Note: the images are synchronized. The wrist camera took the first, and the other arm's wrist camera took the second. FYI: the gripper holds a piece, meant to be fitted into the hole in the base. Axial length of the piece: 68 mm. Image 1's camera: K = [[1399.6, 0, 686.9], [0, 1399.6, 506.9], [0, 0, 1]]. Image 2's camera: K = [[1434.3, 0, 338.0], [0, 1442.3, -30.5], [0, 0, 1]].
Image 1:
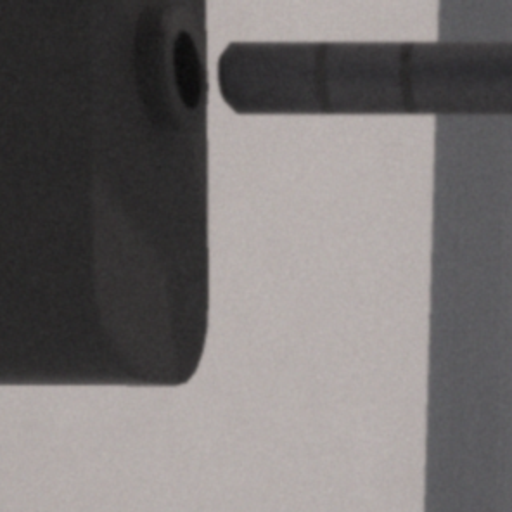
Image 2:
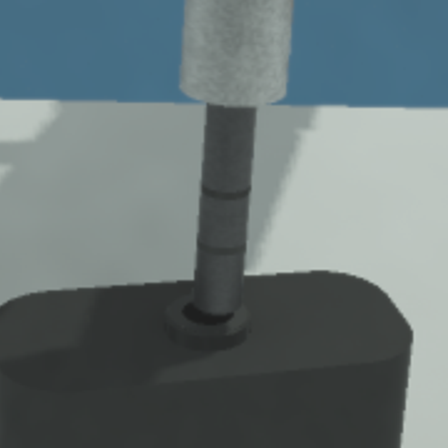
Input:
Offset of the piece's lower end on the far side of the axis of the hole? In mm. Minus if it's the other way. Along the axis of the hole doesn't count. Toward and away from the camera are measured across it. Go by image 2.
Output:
-3.1

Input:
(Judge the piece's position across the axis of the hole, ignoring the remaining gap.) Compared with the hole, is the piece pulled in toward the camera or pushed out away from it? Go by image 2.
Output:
Pulled in
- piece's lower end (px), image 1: [225, 78]
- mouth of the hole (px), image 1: [187, 70]
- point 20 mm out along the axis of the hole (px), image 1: [413, 70]
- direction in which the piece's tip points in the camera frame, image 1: [-1.00, 0.00, 0.02]
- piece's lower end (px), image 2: [216, 308]
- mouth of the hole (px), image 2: [208, 312]
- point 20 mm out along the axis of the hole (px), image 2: [218, 170]
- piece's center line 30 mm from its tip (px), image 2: [233, 87]
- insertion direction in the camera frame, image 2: [-0.09, 0.96, 0.25]
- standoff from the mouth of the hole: 2.3 mm
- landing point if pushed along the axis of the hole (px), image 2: [215, 324]
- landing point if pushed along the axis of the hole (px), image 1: [200, 78]
